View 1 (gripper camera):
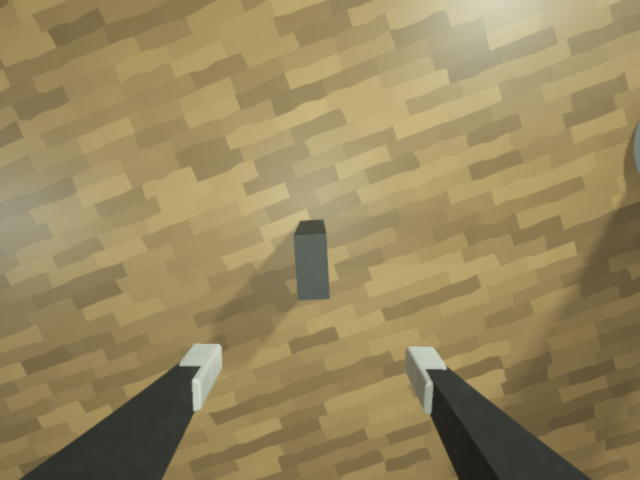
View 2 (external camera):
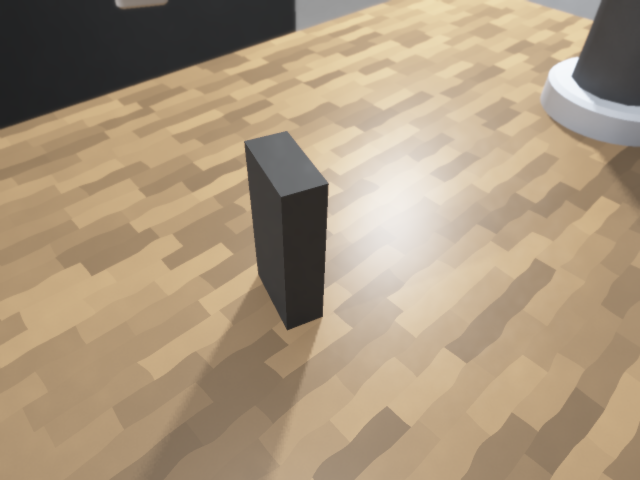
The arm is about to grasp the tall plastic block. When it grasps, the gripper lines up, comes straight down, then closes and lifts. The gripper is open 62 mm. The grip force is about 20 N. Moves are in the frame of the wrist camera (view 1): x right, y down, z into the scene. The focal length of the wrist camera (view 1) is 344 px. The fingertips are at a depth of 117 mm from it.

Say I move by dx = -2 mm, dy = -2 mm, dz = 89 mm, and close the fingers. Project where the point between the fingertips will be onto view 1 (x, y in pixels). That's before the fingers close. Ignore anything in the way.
[313, 302]

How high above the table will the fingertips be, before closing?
41 mm

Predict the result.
The fingers miss it, and close on air.

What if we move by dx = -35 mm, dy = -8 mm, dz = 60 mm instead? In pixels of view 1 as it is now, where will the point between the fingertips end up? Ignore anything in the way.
[247, 302]

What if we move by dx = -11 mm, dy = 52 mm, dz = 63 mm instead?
[294, 415]

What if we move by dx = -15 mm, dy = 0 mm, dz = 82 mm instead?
[289, 309]

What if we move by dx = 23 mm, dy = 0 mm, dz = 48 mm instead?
[363, 323]

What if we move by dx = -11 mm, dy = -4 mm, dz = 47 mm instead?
[291, 315]

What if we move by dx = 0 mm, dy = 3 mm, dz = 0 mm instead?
[313, 368]
